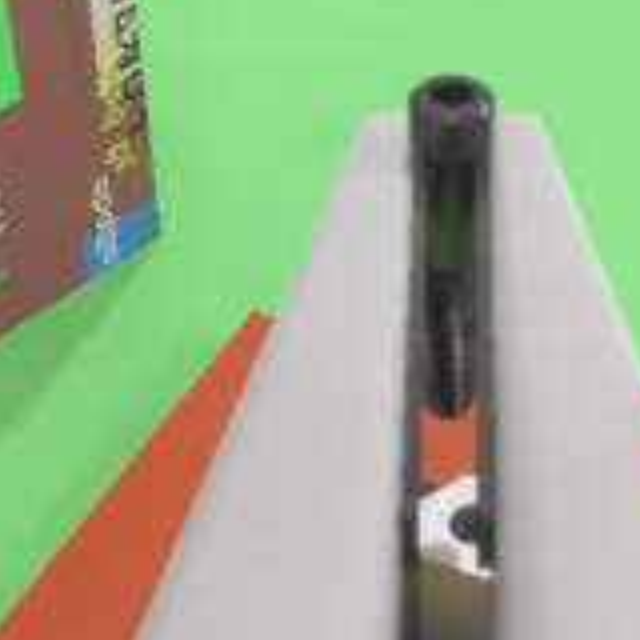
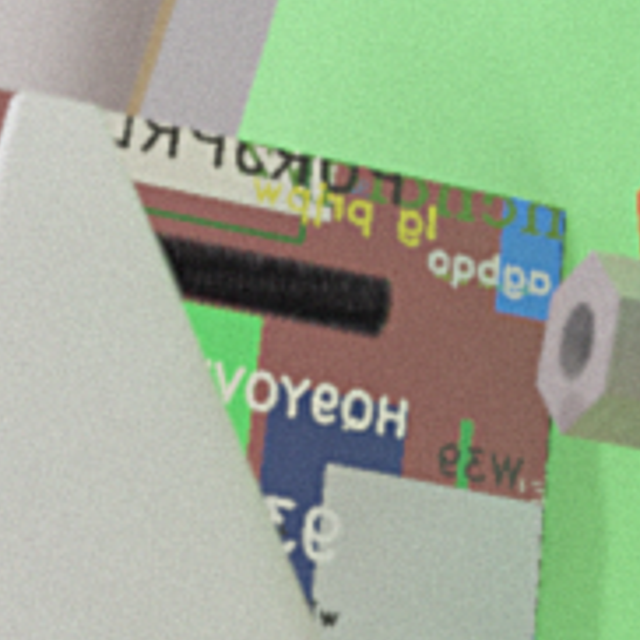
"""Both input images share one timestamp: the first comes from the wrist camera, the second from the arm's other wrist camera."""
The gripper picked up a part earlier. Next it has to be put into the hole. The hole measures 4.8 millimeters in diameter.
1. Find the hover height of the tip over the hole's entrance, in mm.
11 mm

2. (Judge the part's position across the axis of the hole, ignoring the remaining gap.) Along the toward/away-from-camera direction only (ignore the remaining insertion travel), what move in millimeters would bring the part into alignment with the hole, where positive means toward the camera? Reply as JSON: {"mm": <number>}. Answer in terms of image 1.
{"mm": 3}

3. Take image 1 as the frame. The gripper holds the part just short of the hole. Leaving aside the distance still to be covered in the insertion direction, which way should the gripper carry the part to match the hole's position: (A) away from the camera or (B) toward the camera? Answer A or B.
B

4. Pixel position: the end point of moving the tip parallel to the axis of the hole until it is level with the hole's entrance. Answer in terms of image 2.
(552, 343)

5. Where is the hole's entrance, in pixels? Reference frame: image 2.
(576, 341)

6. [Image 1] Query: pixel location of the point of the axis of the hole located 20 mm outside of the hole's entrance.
(480, 341)

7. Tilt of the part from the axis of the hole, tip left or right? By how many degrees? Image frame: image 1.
0.0°

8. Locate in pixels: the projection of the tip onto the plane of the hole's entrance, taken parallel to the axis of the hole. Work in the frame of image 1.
(448, 499)

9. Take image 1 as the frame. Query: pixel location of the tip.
(449, 403)

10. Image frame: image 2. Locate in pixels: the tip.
(381, 308)

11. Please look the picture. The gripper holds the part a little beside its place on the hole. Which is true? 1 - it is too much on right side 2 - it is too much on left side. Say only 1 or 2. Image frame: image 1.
2

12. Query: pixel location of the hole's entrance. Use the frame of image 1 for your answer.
(476, 524)

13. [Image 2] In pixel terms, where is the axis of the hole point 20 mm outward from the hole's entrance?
(255, 276)

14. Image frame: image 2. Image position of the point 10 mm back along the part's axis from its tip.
(223, 276)
